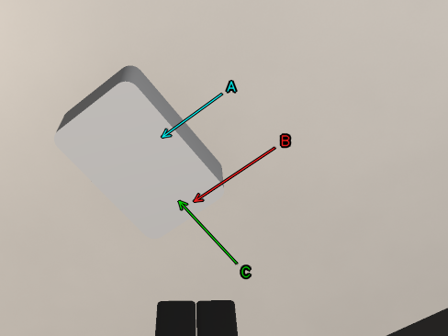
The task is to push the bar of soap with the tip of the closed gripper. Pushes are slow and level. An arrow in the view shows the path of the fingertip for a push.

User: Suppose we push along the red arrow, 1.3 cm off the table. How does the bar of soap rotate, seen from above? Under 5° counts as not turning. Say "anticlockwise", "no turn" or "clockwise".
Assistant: clockwise
